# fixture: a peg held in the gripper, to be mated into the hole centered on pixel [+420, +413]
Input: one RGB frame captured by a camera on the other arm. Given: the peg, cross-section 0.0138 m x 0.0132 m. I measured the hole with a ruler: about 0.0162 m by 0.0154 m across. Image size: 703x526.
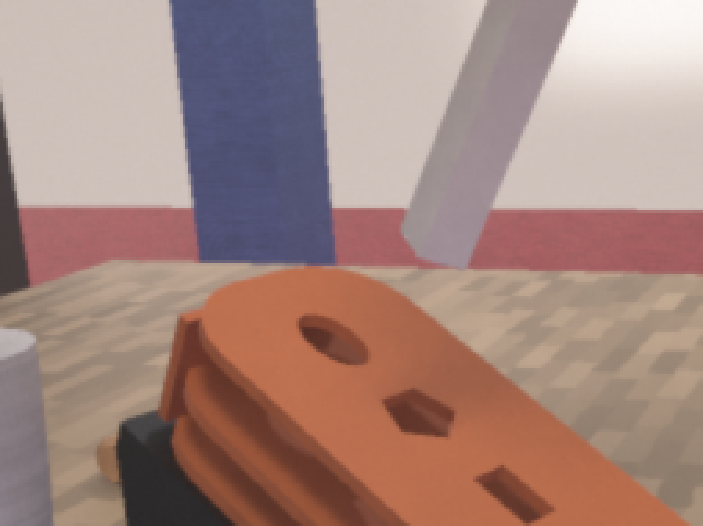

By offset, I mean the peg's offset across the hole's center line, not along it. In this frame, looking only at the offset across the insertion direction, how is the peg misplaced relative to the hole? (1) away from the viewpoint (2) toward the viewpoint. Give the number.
2

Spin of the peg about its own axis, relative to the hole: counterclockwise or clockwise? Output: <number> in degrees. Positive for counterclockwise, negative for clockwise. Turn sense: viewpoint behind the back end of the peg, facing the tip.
-4
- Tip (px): [437, 249]
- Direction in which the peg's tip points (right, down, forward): [-0.33, 0.76, 0.56]

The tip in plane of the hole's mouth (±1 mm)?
No
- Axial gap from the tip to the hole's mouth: 43 mm
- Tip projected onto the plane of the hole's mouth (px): [371, 434]
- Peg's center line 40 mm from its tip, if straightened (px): [513, 34]
